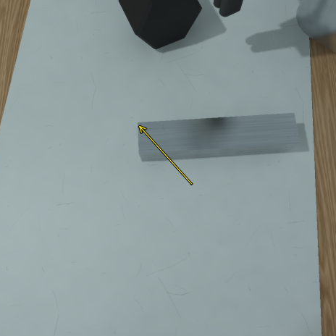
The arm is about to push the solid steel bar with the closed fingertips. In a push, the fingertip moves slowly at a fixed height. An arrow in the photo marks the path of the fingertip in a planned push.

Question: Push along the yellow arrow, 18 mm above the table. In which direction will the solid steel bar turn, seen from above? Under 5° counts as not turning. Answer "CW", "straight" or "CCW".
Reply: CW
